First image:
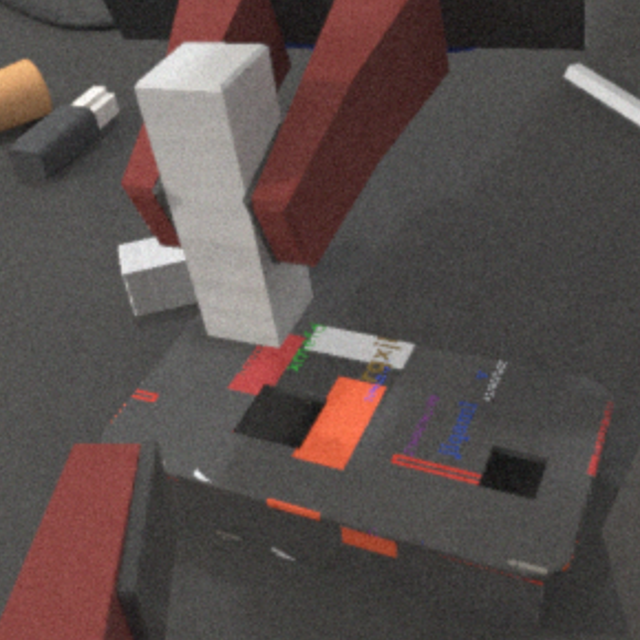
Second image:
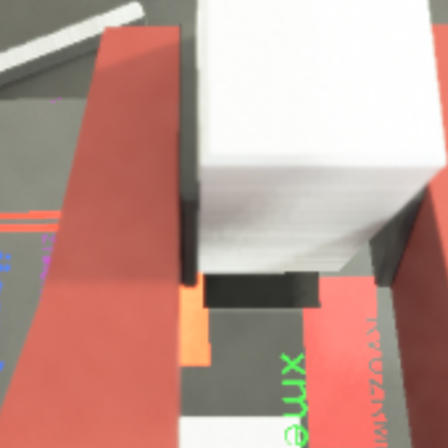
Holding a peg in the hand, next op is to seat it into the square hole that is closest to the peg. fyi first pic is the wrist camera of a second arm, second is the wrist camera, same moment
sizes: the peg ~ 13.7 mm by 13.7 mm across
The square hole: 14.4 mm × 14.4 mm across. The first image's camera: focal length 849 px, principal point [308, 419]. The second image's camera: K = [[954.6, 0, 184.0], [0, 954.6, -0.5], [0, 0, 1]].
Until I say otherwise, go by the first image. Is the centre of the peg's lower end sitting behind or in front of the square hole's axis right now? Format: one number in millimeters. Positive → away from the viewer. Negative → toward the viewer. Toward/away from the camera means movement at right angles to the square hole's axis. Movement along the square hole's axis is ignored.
-0.8

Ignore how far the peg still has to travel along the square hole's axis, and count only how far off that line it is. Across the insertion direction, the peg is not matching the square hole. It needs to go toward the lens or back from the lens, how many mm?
Back from the lens, 0.8 mm.

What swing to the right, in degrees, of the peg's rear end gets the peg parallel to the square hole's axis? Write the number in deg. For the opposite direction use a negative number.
+2

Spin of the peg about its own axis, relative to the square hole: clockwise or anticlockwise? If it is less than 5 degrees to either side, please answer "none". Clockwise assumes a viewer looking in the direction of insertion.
none

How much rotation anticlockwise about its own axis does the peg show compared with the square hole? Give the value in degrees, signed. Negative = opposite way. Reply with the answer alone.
0

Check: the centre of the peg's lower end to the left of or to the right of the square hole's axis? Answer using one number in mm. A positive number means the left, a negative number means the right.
+0.4

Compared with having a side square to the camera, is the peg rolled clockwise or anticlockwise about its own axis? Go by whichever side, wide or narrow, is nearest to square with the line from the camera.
clockwise
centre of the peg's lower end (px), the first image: [261, 318]
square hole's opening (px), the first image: [281, 415]
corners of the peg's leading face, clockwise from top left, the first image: [246, 292], [309, 301], [278, 347], [213, 336]
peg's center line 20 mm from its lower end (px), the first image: [238, 218]
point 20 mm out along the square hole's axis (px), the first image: [267, 335]
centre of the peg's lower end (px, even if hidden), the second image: [264, 203]
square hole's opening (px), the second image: [260, 248]
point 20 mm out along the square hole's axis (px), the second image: [264, 219]
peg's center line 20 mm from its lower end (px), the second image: [281, 153]
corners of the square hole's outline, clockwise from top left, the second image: [201, 191], [314, 189], [321, 307], [203, 308]
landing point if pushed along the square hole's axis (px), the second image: [259, 241]
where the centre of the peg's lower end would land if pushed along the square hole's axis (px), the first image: [279, 418]

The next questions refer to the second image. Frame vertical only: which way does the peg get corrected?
Toward the bottom

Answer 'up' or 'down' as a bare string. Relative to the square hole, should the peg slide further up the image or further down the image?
down
